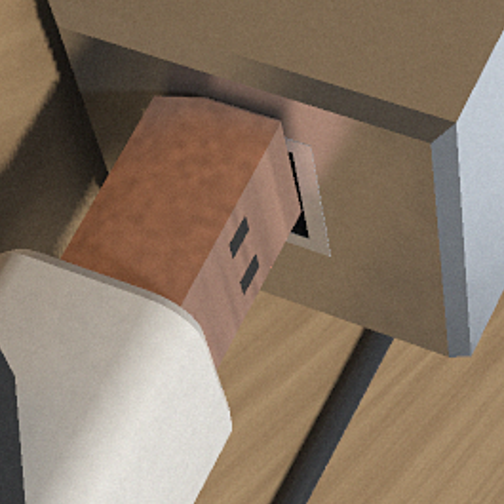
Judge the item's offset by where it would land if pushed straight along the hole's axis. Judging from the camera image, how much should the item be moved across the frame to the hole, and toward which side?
1.1 mm toward the right
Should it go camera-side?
No.
